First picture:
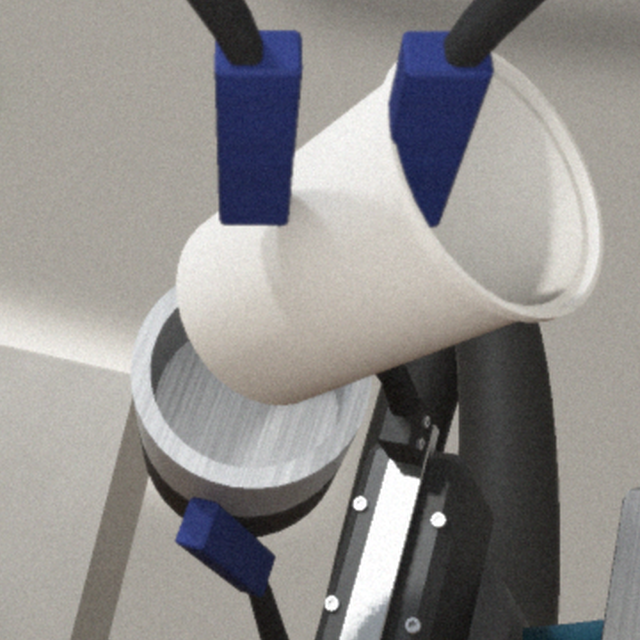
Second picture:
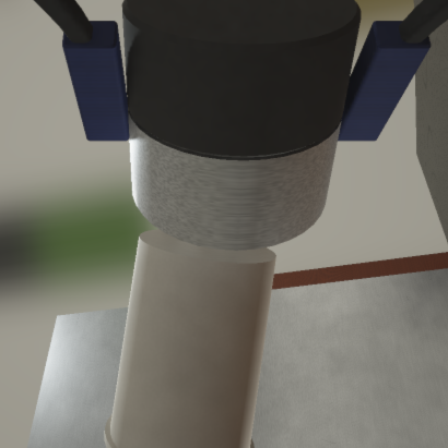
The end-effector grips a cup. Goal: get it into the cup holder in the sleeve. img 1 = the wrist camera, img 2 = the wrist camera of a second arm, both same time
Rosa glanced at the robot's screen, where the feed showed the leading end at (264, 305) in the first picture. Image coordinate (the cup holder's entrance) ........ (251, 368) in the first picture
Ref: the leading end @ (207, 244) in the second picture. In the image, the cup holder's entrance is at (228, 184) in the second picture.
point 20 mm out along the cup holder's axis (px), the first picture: (256, 330)
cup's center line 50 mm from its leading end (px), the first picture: (454, 199)
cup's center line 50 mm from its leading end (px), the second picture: (183, 410)
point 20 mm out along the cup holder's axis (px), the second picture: (224, 240)
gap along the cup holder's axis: 21 mm
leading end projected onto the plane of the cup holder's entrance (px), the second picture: (209, 184)
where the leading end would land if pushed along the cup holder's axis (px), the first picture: (258, 348)
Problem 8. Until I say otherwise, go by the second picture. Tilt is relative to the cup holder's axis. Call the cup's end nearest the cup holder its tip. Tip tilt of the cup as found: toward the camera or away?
As found, the tip is tilted 31° away from the camera.
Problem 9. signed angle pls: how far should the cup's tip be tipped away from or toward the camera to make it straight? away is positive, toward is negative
-31°
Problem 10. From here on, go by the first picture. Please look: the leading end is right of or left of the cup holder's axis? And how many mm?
right, 1 mm
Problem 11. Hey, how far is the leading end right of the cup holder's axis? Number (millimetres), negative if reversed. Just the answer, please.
1
